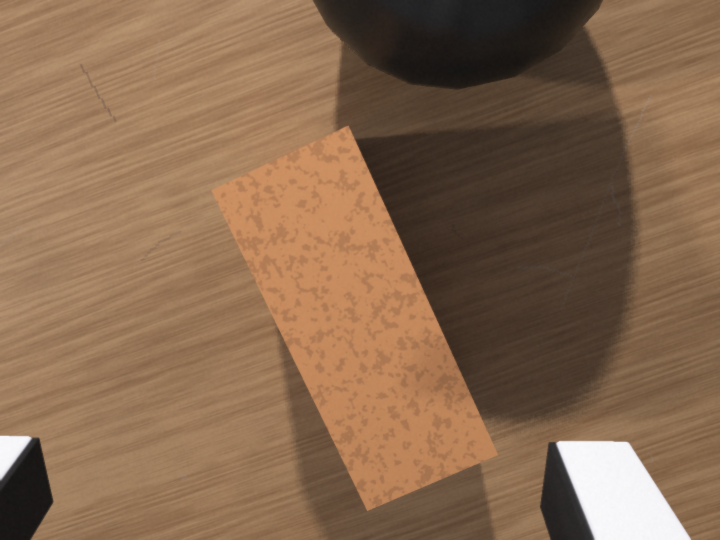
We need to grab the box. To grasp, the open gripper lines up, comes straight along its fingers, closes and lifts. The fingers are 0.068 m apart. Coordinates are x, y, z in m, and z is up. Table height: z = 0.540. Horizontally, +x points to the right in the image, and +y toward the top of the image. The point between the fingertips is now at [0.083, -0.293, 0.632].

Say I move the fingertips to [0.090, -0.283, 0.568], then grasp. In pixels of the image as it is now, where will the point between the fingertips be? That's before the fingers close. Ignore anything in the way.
[358, 309]

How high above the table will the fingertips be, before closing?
0.028 m

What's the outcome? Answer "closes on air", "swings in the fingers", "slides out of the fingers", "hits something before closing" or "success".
success

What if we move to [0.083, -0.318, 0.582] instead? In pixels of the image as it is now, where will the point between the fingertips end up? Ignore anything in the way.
[321, 483]

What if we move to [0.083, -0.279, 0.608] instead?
[308, 332]

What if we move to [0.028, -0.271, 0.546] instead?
[119, 247]

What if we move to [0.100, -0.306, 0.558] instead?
[397, 393]

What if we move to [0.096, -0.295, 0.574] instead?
[382, 370]

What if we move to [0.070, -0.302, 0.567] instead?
[269, 386]
